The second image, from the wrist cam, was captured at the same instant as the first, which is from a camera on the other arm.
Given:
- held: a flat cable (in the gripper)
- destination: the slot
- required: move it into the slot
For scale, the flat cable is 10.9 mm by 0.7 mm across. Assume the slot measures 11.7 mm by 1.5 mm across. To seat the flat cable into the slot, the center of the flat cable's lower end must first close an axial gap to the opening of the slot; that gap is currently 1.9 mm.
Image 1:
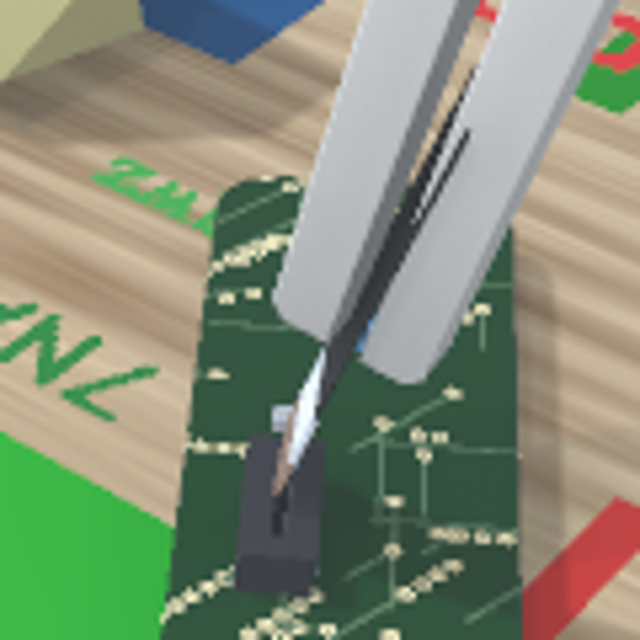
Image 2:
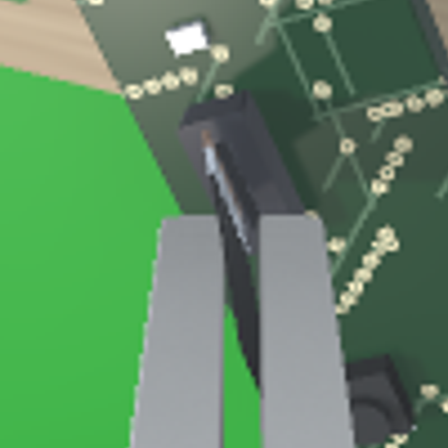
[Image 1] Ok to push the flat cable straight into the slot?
No. Swing the flat cable's back end 17 degrees left and 2 degrees farther from the camera, pivoting on its tip. Twist it 4 degrees counterclockwise, as seen from its back end. Move the flat cable 4 mm closer to the camera. Then guide it straight in.
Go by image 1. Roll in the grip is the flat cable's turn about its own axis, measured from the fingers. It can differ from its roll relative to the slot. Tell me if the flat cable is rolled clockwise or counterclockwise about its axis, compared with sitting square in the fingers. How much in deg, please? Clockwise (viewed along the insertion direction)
counterclockwise, 19 degrees
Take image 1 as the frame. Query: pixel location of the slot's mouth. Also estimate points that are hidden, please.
(282, 495)
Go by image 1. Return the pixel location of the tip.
(282, 457)
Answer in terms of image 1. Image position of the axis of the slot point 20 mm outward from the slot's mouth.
(303, 328)
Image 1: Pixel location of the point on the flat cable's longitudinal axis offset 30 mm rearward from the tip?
(410, 217)
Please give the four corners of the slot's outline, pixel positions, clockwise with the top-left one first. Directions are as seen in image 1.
(278, 457), (292, 458), (286, 534), (271, 533)
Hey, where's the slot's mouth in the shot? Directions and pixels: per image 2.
(239, 186)
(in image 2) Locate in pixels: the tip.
(221, 170)
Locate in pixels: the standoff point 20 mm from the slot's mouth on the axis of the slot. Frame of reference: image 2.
(202, 290)
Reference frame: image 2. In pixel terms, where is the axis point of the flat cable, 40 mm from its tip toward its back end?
(259, 381)
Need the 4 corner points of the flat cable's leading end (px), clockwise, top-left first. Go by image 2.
(201, 131), (207, 129), (240, 208), (234, 210)
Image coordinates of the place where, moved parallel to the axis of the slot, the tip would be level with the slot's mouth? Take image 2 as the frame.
(224, 161)
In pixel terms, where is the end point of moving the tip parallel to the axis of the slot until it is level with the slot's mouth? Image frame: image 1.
(281, 472)
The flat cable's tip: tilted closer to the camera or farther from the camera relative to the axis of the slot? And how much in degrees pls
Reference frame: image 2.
farther, 9 degrees
